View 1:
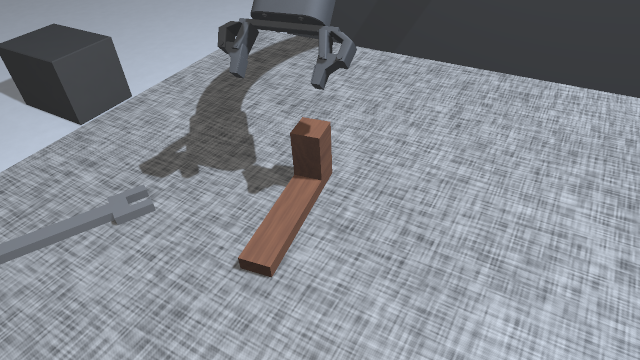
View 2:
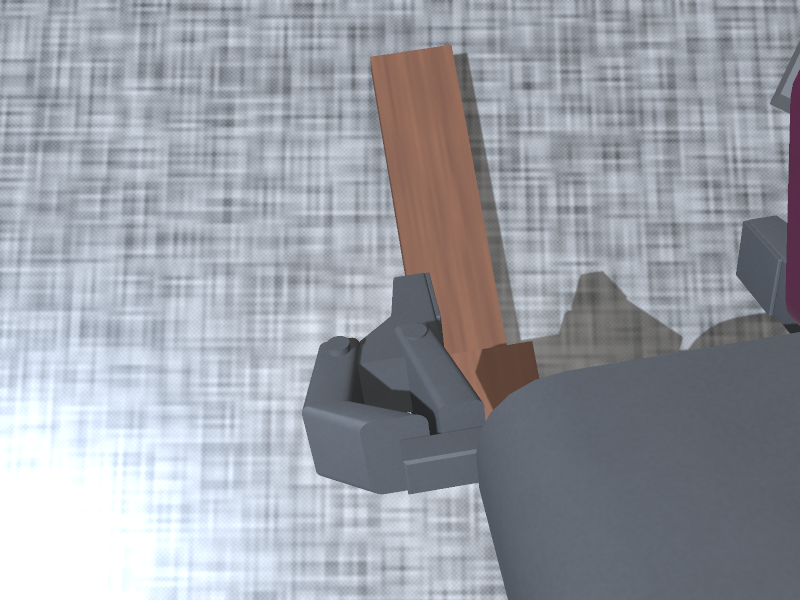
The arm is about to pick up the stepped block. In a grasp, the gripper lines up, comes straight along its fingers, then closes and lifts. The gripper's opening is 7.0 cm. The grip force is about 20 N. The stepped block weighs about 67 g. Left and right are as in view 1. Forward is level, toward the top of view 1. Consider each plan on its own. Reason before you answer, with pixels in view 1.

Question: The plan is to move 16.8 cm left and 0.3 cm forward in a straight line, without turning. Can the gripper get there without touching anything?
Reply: Path of the gripper's tip: [275, 80] to [87, 87]
Height above the table: 12.4 cm to 12.4 cm
Nothing is in the way.
Answer: Yes.

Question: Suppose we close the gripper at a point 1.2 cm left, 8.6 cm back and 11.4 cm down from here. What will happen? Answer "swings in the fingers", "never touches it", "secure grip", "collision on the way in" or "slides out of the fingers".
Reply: Open fingertips: [233, 234] and [304, 253]
Their height above the table: 1.0 cm
Way in: clear.
The fingers overlap it by 1.3 cm from their tips.
Width at the pads: 3.0 cm
Once gripped, the pads press on it head-on.
Weight: about 67 g
Center of mass: [300, 182]
The pads can hold that.
Answer: secure grip

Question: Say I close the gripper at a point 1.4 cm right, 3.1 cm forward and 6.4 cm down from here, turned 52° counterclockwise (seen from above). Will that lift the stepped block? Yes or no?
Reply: Open fingertips: [267, 134] and [327, 112]
Their height above the table: 6.0 cm
Way in: clear.
The fingers overlap it by 0.3 cm from their tips.
They meet a corner or a slope.
That's too steep for friction to hold.
Answer: No

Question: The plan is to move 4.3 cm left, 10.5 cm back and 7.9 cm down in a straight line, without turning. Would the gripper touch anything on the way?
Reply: Path of the gripper's tip: [275, 80] to [223, 232]
Height above the table: 12.4 cm to 4.5 cm
Nothing is in the way.
Answer: No.

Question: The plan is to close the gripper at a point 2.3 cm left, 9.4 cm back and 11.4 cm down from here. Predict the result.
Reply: Open fingertips: [220, 241] and [291, 260]
Their height above the table: 1.0 cm
Way in: clear.
The fingers overlap it by 1.2 cm from their tips.
Width at the pads: 3.0 cm
Once gripped, the pads press on it about 5° from head-on.
Weight: about 67 g
Center of mass: [300, 182]
The pads can hold that.
Answer: It's held firmly, and lifts cleanly.

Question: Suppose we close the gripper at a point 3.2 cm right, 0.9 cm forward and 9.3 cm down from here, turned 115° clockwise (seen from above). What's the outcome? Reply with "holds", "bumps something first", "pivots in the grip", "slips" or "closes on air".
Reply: Open fingertips: [292, 174] and [341, 144]
Their height above the table: 3.0 cm
Way in: clear.
The fingers overlap it by 2.5 cm from their tips.
Width at the pads: 3.5 cm
Once gripped, the pads press on it about 10° from head-on.
Weight: about 67 g
Center of mass: [300, 182]
The pads can hold that.
Answer: holds
